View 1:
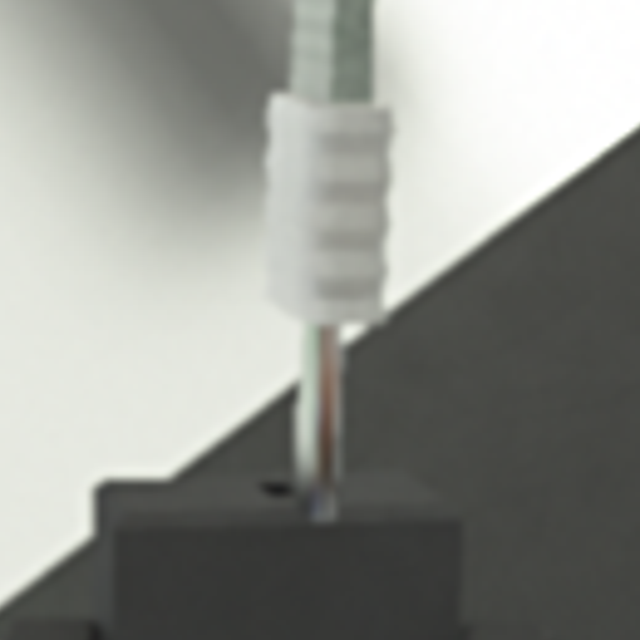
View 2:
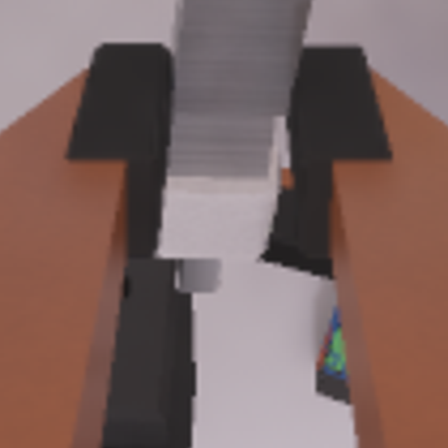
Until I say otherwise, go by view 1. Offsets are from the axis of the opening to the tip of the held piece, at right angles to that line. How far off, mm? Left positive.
-2.7 mm
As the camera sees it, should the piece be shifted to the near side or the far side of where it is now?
the far side
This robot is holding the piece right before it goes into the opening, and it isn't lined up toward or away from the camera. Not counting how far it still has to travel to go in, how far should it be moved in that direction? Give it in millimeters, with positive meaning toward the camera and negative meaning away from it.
-8.8 mm
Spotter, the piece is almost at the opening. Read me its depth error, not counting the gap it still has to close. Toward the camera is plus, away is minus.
+8.8 mm
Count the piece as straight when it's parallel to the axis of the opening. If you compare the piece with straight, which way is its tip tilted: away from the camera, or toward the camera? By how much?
Away from the camera, 4.0 degrees
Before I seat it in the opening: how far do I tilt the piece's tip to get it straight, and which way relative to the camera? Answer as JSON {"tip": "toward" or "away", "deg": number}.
{"tip": "toward", "deg": 4.0}
